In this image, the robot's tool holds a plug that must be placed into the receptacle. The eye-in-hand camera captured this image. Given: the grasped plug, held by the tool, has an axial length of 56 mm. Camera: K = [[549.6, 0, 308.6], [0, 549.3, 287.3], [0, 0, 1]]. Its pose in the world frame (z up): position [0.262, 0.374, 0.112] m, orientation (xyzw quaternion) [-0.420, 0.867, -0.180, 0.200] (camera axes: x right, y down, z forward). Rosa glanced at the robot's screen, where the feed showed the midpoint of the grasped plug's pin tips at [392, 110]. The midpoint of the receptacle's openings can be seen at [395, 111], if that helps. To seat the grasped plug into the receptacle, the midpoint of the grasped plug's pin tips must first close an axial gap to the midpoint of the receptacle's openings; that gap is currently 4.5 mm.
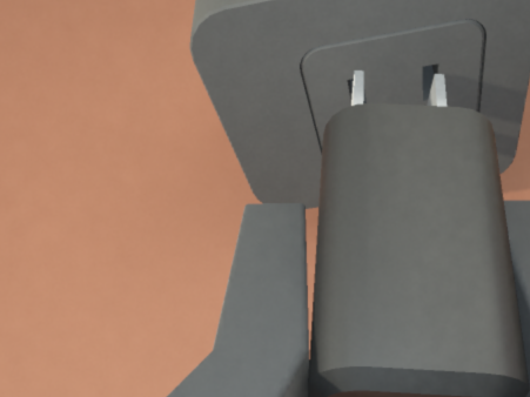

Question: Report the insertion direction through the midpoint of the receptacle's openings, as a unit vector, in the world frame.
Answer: [0.83, -0.56, 0.00]
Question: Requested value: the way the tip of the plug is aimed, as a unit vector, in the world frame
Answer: [0.78, -0.63, 0.00]
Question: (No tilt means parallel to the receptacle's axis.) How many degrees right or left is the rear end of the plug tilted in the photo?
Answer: 5° left.
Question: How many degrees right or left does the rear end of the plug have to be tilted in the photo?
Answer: 5° right.
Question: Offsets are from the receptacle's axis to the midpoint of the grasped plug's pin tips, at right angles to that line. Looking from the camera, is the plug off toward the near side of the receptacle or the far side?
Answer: Near side
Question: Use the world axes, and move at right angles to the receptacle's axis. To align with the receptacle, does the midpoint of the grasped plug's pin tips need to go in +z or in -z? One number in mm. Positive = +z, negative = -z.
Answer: -4.6
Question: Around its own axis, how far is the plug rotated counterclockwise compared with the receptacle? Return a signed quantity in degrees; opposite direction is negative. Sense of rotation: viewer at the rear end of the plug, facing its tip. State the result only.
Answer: -12
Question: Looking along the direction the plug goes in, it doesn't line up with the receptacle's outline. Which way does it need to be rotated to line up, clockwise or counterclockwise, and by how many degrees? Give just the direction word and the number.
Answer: counterclockwise 12
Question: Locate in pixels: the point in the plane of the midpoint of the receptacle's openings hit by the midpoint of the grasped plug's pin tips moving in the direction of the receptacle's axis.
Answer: [389, 92]
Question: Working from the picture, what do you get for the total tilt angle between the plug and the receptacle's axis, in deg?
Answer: 5
